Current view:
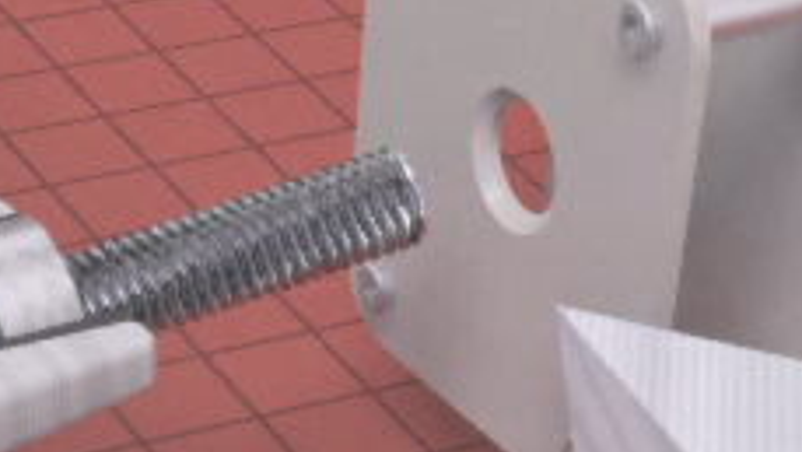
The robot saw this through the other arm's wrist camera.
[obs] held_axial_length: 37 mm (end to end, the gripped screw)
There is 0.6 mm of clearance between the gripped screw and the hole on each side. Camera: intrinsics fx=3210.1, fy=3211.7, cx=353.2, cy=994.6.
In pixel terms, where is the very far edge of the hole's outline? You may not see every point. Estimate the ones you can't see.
[482, 170]
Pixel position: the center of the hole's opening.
[513, 162]
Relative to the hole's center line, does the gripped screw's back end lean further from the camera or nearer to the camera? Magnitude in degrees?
9 degrees further
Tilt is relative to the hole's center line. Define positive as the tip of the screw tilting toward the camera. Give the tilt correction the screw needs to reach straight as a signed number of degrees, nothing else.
-9
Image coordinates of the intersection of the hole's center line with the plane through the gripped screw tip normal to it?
[407, 188]
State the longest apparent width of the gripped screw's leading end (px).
101
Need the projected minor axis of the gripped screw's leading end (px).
37
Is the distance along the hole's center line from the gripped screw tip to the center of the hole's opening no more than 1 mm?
no
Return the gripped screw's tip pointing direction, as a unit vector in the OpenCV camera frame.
[0.89, -0.37, 0.28]
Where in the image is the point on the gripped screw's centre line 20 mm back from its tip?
[172, 274]
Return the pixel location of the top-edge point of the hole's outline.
[499, 104]
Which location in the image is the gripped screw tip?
[404, 195]
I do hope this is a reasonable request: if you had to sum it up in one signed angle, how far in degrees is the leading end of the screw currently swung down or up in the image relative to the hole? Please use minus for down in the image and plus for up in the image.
+4°
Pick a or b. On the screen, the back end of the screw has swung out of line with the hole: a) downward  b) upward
a
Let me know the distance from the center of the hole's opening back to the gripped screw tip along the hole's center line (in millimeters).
10.0
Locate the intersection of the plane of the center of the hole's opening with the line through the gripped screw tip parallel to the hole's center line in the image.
[510, 168]
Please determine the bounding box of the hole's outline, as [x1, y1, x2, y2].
[480, 103, 546, 220]
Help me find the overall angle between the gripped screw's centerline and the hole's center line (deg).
10
